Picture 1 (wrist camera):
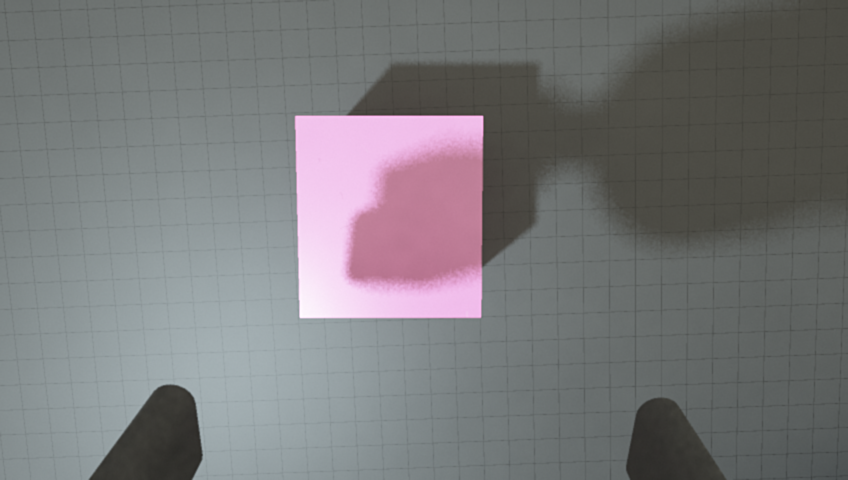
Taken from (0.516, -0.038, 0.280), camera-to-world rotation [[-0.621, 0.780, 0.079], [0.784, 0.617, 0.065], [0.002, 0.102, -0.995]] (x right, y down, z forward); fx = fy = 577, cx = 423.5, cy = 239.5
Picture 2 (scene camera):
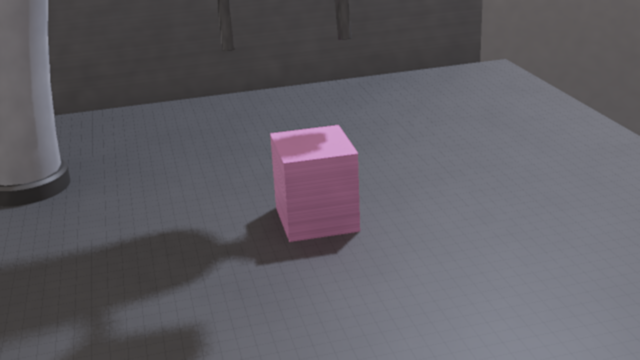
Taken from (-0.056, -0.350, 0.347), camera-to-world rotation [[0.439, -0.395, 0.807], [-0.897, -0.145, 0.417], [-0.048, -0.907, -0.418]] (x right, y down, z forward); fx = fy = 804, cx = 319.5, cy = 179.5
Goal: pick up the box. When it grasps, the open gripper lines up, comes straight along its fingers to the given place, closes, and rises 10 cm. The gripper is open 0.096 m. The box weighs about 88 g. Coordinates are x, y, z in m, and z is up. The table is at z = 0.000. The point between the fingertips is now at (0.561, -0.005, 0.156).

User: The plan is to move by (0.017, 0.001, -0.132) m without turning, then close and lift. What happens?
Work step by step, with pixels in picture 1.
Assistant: Open fingertips: (291, 333) and (503, 339)
Their height above the table: 0.024 m
Way in: clear.
Between the pads: nothing. They close 0.010 m to the side of it.
Answer: The fingers miss it, and close on air.

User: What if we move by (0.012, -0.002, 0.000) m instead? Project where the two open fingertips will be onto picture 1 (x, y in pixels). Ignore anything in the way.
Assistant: (161, 461) and (589, 472)

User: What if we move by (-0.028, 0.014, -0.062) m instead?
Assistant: (356, 308) and (649, 316)
